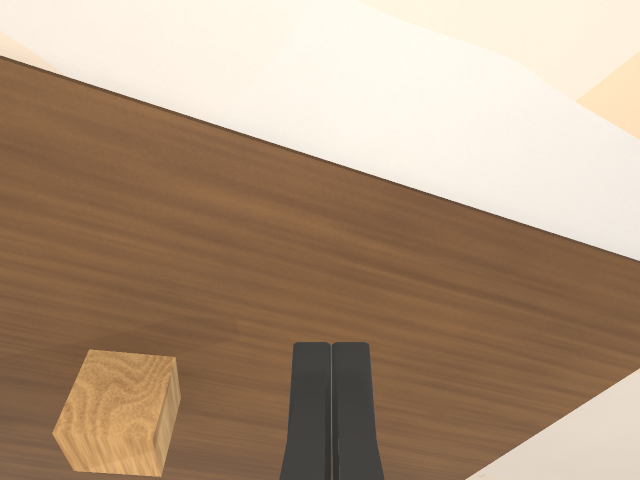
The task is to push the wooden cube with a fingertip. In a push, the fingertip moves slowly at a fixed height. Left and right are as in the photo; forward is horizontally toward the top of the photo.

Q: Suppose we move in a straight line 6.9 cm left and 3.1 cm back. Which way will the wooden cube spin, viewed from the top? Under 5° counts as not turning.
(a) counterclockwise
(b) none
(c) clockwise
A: a

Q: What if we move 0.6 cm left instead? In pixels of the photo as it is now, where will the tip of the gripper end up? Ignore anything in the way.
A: (306, 352)

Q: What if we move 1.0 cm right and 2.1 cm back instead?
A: (366, 396)

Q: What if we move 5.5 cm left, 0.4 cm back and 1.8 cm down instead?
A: (137, 303)

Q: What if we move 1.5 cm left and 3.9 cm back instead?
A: (280, 424)
